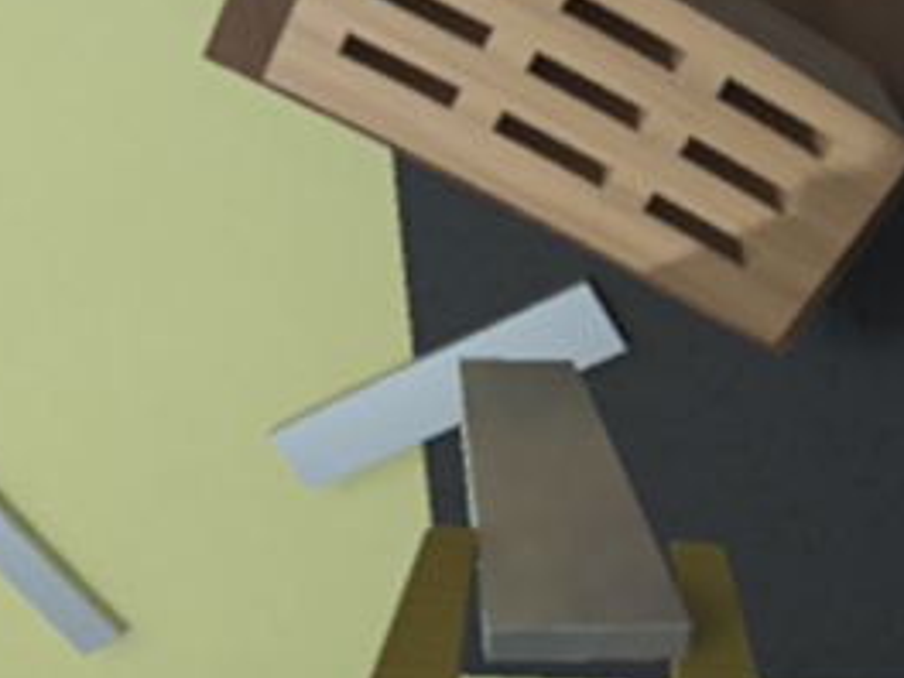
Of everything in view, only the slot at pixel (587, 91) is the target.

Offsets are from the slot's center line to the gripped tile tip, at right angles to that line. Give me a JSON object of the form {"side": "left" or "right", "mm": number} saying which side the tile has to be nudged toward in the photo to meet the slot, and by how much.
{"side": "right", "mm": 3}

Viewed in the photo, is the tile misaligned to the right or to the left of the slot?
Left

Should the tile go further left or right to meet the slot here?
right

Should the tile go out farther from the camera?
No

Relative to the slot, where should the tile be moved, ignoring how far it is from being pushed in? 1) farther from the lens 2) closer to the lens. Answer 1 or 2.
2

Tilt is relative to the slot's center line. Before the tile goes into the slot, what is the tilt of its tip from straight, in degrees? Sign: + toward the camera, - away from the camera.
-16.4°

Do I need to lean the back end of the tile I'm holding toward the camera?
No.

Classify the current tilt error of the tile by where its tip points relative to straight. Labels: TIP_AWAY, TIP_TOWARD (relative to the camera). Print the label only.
TIP_AWAY

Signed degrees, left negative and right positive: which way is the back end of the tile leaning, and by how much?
+7.7°

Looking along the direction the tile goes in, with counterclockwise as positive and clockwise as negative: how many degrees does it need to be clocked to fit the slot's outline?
-26.3°

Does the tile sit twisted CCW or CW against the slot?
It sits twisted 26.3° CCW.
